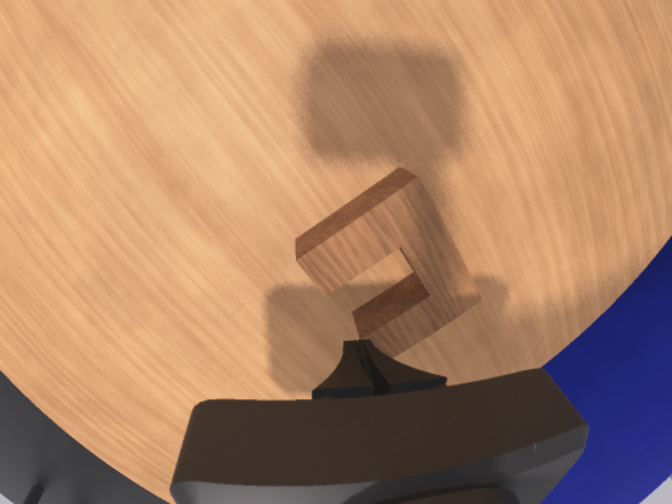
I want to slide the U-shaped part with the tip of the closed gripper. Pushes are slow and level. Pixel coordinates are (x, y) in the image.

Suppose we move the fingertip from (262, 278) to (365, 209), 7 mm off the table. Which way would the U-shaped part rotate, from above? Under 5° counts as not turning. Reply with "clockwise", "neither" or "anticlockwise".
clockwise
